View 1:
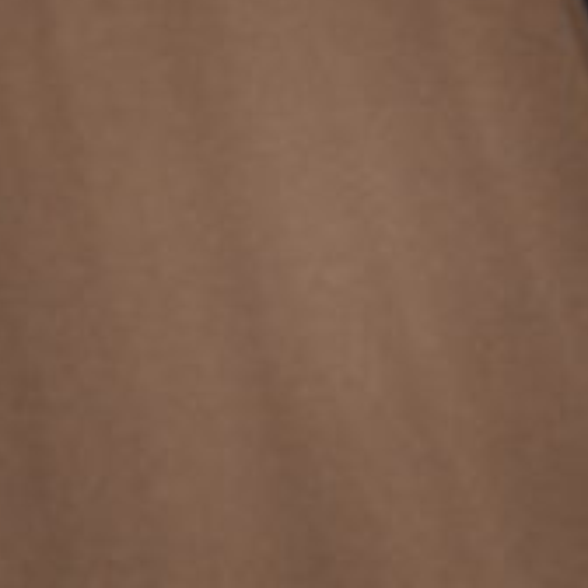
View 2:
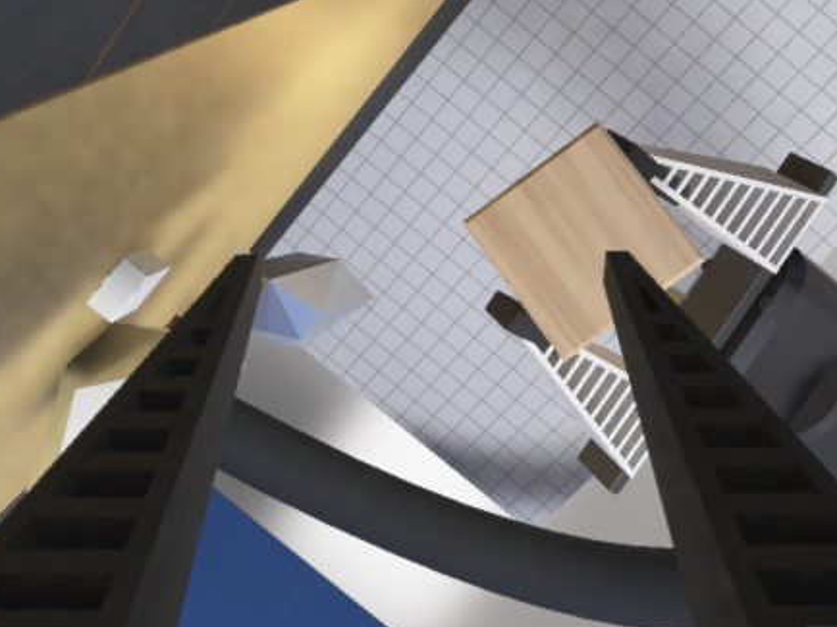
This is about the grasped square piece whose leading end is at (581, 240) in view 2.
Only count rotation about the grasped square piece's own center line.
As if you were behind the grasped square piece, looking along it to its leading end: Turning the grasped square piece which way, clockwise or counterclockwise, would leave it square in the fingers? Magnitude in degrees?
clockwise, 19°
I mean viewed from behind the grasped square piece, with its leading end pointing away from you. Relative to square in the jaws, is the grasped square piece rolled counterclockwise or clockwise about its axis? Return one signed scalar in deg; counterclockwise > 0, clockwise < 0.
19
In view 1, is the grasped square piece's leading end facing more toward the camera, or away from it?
away
